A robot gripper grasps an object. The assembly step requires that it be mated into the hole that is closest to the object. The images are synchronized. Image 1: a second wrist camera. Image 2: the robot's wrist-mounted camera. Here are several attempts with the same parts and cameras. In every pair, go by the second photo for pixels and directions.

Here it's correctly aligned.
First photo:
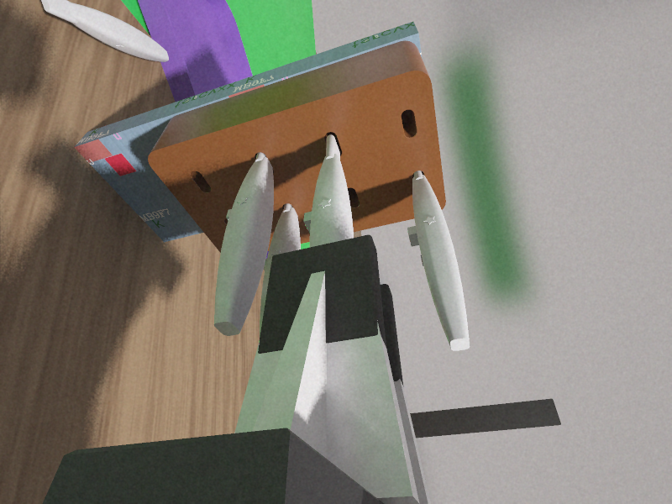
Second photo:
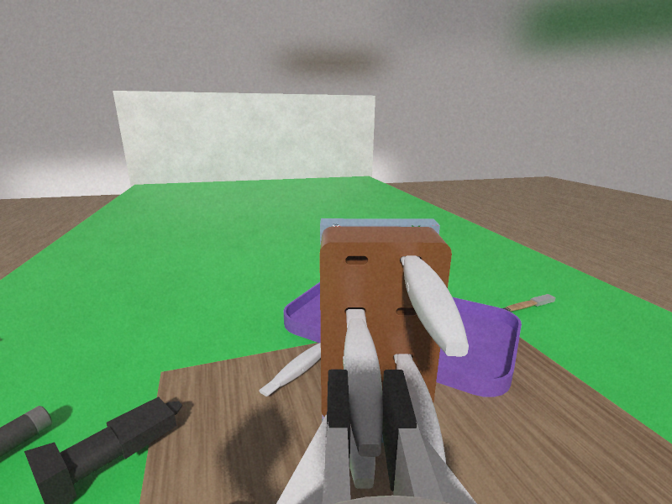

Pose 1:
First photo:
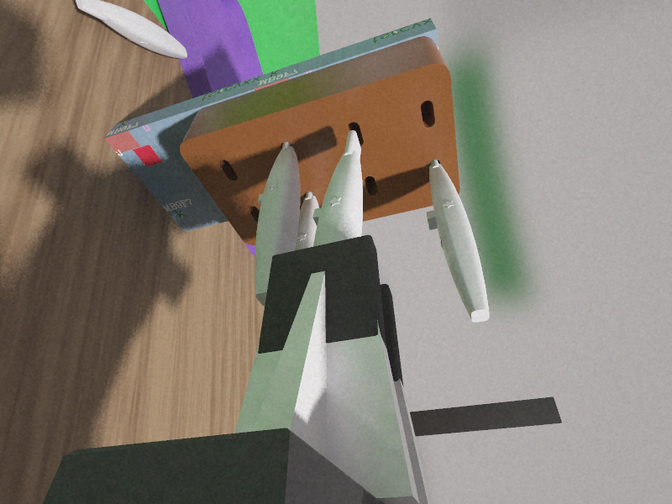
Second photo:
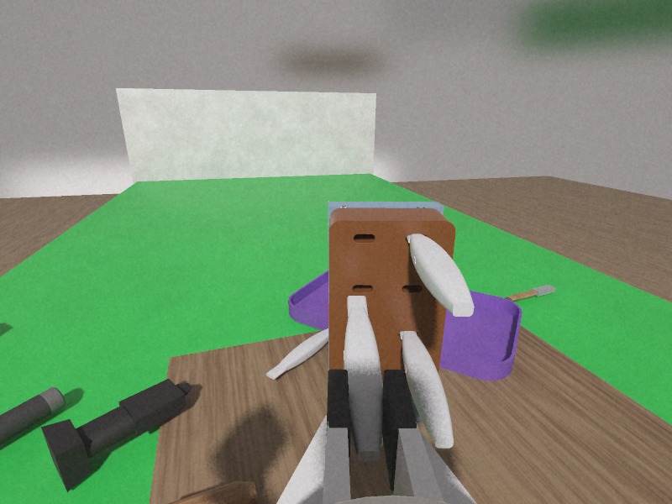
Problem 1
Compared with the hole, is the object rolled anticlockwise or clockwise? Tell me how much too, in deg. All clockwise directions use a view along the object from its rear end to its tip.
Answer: 0°
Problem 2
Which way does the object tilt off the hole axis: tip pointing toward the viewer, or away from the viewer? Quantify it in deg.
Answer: toward, 7°
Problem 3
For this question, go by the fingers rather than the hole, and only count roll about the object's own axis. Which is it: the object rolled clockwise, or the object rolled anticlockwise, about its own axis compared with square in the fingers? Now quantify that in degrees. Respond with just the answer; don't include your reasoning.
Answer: 0°
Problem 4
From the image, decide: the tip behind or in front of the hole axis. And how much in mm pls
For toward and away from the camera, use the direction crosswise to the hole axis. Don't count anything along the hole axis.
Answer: in front, 0.9 mm
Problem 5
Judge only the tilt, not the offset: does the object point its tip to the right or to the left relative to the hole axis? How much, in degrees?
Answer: right, 1°
